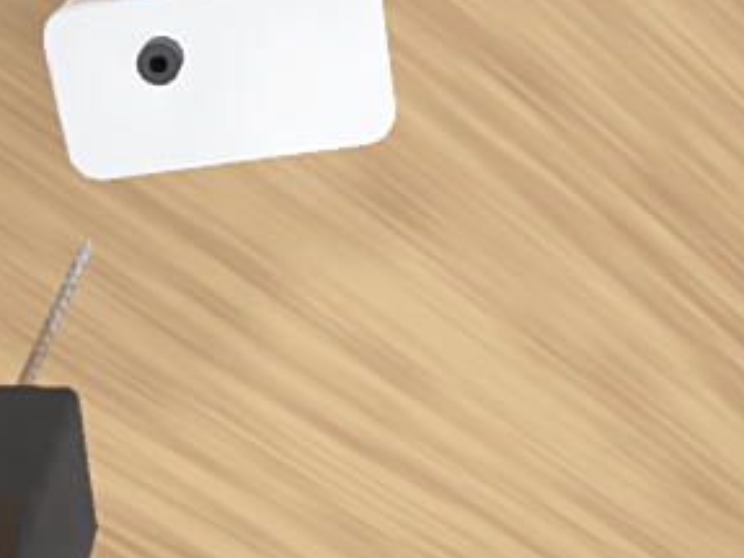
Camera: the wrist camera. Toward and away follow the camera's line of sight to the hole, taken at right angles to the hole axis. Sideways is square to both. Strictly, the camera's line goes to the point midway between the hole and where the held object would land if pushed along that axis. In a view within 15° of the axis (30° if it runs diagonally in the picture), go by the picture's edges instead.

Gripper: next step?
Shift the held nail 3.1 mm left and 3.8 mm towards the camera. Then slide it straight in.
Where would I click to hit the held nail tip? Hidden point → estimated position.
(89, 242)
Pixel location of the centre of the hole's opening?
(158, 64)
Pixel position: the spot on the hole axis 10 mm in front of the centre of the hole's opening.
(152, 76)
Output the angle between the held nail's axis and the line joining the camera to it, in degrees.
27°
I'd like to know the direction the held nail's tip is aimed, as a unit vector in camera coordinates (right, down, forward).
[0.00, -0.42, 0.91]
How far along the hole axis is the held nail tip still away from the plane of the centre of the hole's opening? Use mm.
86.6 mm
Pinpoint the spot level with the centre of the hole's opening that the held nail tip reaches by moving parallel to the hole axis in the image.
(163, 84)
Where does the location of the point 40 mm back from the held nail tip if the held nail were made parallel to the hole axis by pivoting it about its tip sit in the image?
(28, 378)
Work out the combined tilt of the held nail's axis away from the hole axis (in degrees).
1°
